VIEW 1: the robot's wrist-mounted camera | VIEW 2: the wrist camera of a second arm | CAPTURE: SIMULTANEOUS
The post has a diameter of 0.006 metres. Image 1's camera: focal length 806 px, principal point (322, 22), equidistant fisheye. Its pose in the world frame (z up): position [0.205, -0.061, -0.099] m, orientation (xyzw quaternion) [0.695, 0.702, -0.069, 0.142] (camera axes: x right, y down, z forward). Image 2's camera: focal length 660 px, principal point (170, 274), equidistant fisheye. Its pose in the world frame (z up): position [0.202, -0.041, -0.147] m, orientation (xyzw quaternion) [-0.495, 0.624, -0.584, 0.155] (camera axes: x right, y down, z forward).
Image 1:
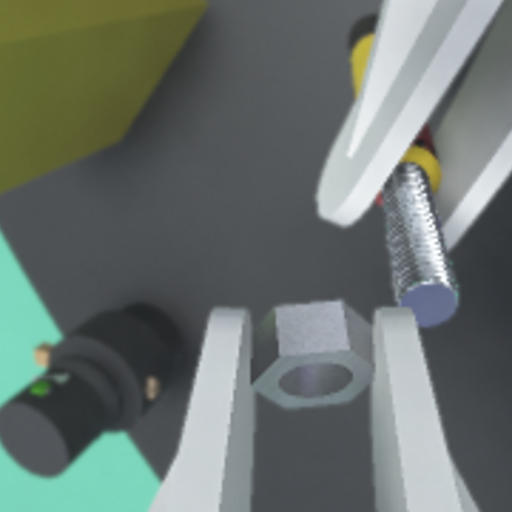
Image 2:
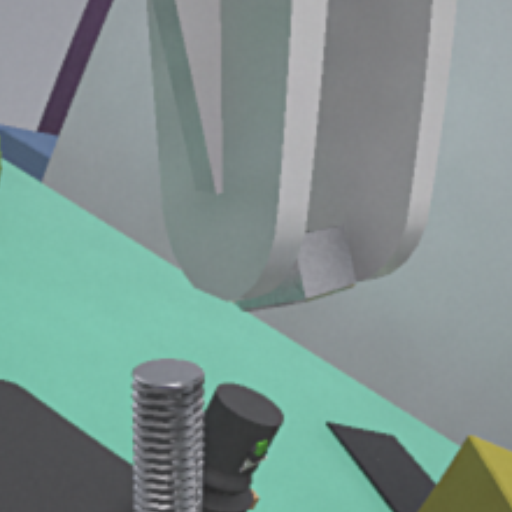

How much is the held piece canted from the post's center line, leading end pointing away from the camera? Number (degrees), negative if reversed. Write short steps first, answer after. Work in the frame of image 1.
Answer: If it were straight, the held piece would be seen about 42° from end-on
It's seen about 58° from end-on
Its rear end leans 58 - 42 = 16° away from the camera, so its leading end points towards the camera
=> -16
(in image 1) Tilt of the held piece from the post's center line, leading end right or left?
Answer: Left
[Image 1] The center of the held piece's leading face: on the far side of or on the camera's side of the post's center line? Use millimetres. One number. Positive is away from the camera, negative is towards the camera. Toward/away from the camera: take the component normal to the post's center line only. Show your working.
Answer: Image 1: leading end at (309, 330), post at (428, 305)
Image 2: leading end at (294, 297), post at (168, 370)
Let g be the gap along the axis, d the offset away from image 1's camera, and s the offset to the right in image 1
s ≈ -10.9 mm
In image 1 it looks 0.4 mm out along the axis: 0.66 g + 0.75 d + 0.08 s = 0.4
In image 2 it looks 6.0 mm out along the axis: 0.93 g + 0.31 d - 0.21 s = 6.0
Solving: g = 4.8 mm, d = -2.6 mm
=> -2.6
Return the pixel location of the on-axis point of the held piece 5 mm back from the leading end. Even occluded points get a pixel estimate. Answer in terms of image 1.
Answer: (315, 379)
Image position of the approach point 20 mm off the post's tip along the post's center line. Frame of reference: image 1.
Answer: (459, 470)
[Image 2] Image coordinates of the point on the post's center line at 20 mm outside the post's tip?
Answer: (169, 112)
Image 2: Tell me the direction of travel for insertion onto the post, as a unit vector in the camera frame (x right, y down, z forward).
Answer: [0.00, 0.97, 0.23]
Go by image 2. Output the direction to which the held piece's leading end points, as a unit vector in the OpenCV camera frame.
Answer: [0.22, 0.98, 0.03]
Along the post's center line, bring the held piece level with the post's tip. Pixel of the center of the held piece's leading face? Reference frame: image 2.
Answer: (291, 353)
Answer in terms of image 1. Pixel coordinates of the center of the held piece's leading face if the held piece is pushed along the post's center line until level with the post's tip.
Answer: (309, 295)
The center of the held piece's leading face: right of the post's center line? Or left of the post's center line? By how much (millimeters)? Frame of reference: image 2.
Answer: 10.1 mm right
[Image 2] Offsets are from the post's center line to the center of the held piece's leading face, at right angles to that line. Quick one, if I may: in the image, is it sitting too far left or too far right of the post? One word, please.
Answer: right
